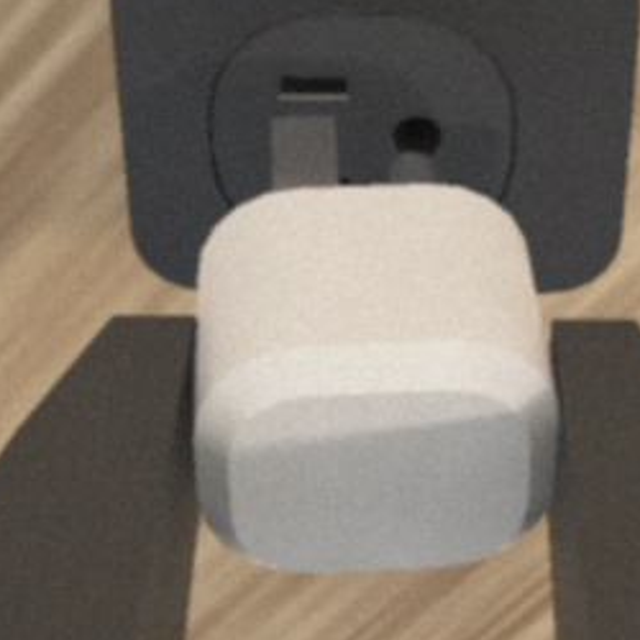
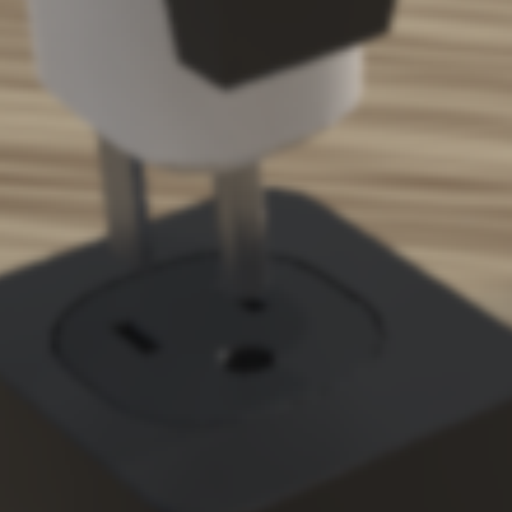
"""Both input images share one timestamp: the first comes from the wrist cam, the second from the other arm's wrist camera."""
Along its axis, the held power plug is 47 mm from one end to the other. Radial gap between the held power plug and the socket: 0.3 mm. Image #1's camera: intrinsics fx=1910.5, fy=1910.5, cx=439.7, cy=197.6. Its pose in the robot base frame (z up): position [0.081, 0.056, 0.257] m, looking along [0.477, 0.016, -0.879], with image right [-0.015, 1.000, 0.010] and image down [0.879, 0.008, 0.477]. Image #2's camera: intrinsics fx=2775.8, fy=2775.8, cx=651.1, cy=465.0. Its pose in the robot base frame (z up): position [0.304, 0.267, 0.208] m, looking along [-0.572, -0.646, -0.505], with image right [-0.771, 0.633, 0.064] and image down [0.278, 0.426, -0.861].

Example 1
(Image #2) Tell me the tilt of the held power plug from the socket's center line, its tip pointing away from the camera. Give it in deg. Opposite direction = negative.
4
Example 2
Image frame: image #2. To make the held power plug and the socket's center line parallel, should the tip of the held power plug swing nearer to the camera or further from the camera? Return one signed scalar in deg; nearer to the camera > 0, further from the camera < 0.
4
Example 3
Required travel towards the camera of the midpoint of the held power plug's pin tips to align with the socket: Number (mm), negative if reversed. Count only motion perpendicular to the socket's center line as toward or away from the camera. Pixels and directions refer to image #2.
1.1
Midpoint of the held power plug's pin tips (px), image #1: (353, 171)
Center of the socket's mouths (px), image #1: (362, 139)
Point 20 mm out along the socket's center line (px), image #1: (357, 248)
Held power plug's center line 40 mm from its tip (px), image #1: (375, 429)
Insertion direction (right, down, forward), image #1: [-0.01, -0.56, 0.83]
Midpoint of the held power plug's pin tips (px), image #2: (213, 264)
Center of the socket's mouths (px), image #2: (217, 334)
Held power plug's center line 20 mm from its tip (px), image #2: (199, 90)
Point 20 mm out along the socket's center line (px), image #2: (197, 159)
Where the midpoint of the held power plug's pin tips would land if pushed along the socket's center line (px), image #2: (221, 328)
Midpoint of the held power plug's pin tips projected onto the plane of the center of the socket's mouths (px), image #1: (355, 132)
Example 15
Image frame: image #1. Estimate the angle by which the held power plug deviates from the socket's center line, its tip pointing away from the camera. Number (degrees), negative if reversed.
-1
